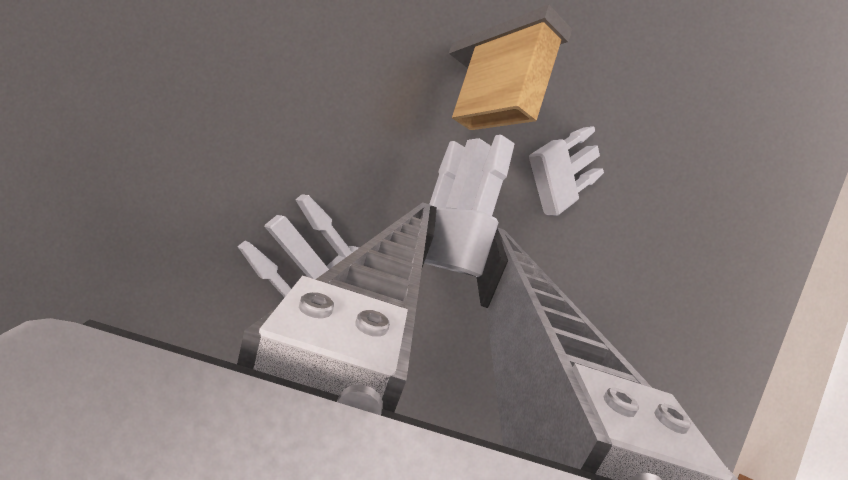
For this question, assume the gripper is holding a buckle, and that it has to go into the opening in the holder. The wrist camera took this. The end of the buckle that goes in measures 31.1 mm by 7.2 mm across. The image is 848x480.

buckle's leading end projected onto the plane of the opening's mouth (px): (489, 113)
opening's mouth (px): (491, 119)
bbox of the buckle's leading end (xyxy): [449, 134, 515, 149]
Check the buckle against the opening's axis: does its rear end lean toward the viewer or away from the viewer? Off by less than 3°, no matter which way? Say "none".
none
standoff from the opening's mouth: 11.5 mm
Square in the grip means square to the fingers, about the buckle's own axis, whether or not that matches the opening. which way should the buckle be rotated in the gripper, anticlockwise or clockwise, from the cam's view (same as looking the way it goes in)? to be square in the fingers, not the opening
anticlockwise
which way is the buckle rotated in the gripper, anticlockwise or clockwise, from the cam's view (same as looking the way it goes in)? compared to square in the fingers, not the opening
clockwise
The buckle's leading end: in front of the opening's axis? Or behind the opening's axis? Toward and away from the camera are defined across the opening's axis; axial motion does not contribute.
in front
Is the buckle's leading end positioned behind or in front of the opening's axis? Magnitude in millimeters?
4.5 mm in front
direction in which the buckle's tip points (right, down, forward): [0.31, -0.95, 0.09]
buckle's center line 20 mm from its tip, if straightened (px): (463, 194)
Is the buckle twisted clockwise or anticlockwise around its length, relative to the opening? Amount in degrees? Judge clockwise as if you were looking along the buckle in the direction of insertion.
1° anticlockwise
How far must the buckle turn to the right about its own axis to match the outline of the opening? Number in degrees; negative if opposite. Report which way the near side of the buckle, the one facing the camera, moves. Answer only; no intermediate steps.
+1
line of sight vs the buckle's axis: 70°
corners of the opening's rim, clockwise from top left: (456, 119), (516, 108), (530, 119), (470, 128)
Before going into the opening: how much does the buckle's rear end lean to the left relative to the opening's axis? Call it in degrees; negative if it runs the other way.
0
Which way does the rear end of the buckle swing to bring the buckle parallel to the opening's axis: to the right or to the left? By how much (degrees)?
0°
